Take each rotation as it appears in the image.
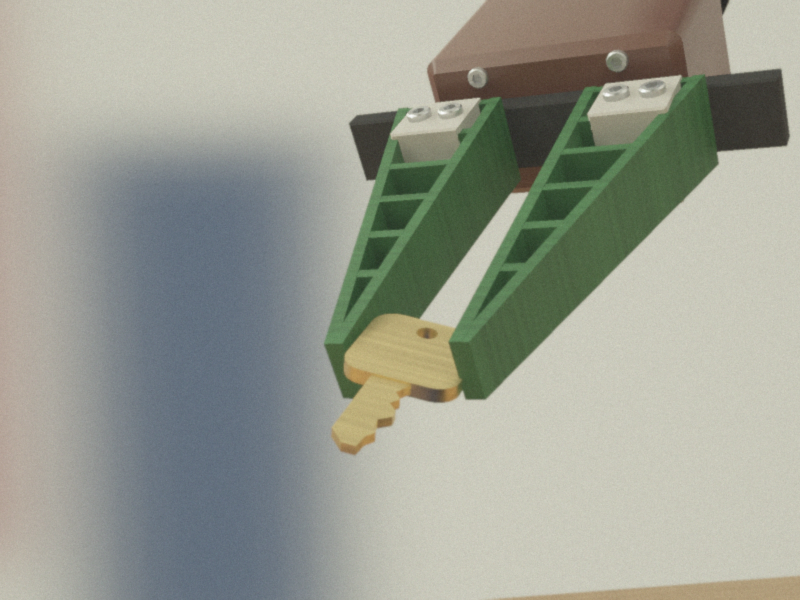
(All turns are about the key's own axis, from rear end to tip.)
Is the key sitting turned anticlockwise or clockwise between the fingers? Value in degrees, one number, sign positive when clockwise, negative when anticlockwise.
18
